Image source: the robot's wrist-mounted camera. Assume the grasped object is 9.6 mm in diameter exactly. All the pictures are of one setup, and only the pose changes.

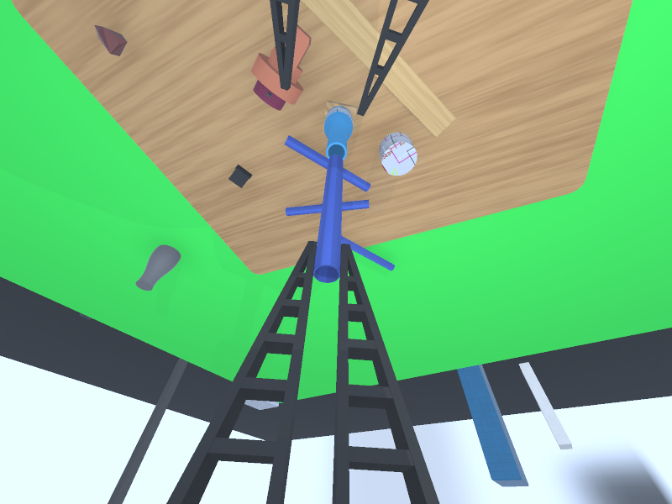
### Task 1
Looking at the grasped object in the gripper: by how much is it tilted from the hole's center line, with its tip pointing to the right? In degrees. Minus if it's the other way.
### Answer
0
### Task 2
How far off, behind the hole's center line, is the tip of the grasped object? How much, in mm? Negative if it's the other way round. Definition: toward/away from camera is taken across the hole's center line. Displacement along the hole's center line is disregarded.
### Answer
0
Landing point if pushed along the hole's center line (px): (336, 152)
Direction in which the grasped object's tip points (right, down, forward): [0.04, -0.66, 0.75]
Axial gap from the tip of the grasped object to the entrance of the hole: 15 mm

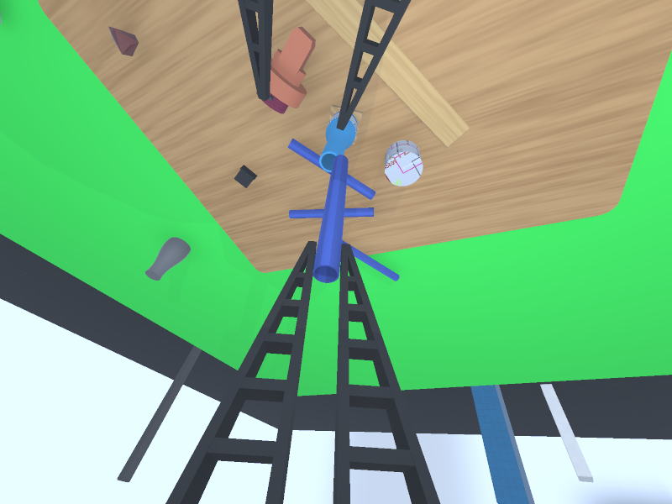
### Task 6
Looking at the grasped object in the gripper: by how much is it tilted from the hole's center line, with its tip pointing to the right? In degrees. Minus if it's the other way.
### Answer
-4
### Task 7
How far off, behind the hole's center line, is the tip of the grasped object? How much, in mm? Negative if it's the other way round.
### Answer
-4
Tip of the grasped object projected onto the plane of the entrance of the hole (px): (341, 160)
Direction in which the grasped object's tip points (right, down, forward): [0.08, -0.66, 0.75]
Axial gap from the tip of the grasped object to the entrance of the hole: 3 mm

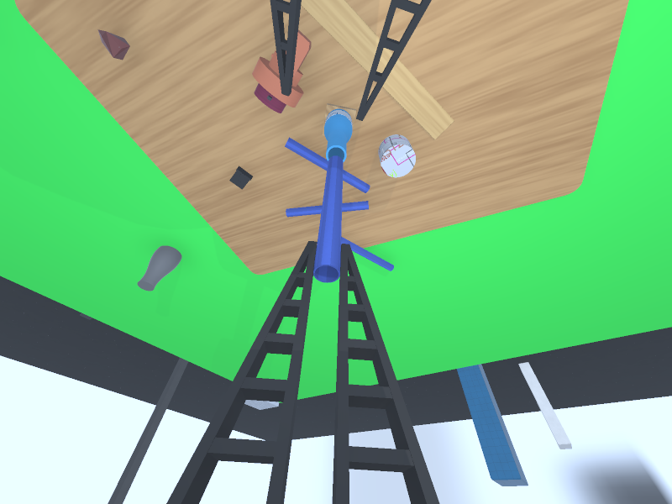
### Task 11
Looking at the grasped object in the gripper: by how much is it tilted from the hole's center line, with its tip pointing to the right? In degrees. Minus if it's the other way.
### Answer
0
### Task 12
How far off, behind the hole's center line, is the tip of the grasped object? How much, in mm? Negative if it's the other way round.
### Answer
-2
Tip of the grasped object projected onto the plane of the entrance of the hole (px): (336, 152)
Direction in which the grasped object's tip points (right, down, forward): [0.04, -0.66, 0.75]
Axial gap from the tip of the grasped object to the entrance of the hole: 17 mm

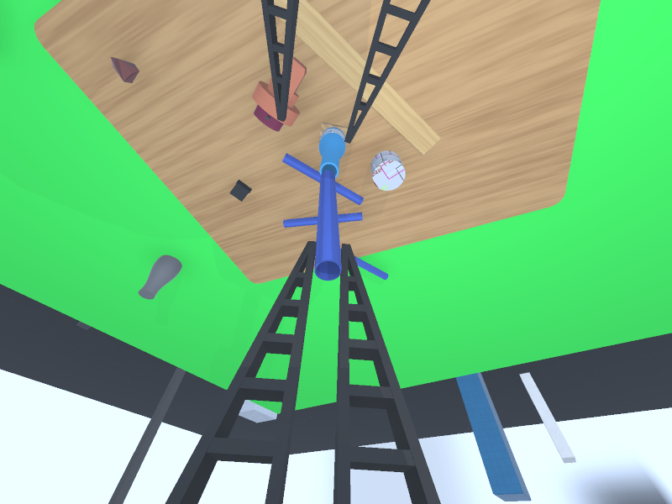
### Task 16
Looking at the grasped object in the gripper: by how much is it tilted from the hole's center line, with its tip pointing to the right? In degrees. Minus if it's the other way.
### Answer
-3
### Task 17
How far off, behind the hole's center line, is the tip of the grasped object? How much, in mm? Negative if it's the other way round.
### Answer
-6
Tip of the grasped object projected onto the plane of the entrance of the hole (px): (329, 163)
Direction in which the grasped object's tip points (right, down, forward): [-0.02, -0.56, 0.83]
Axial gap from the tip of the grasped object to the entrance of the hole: 23 mm
